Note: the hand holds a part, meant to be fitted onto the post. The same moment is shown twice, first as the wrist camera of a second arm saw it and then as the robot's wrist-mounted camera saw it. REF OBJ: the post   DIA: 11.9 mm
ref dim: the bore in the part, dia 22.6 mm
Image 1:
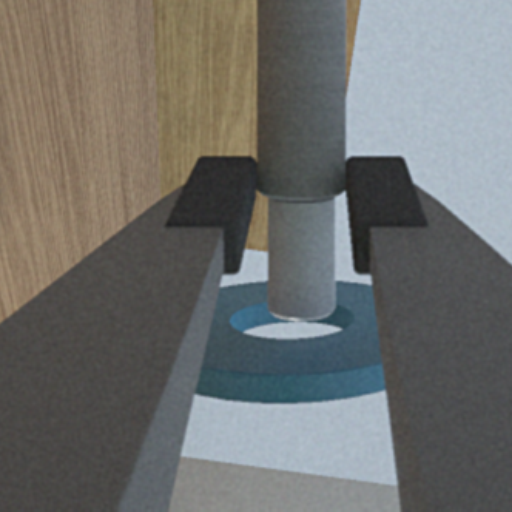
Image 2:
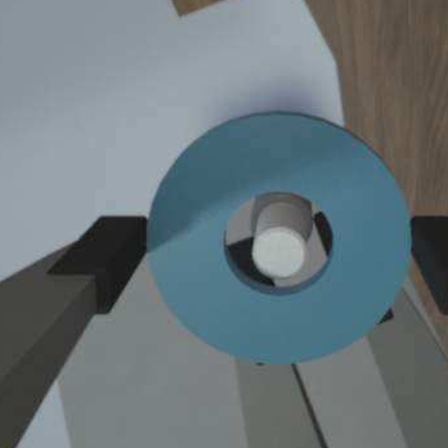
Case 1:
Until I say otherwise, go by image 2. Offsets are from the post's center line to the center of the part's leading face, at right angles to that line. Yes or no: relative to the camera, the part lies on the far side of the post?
No
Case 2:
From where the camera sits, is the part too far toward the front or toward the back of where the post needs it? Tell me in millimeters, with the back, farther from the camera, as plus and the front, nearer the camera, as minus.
-5.0 mm
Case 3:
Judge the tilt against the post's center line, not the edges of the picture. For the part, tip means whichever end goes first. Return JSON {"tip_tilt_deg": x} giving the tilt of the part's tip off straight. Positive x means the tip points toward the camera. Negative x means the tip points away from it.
{"tip_tilt_deg": 2.1}
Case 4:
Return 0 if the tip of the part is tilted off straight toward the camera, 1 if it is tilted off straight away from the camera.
0
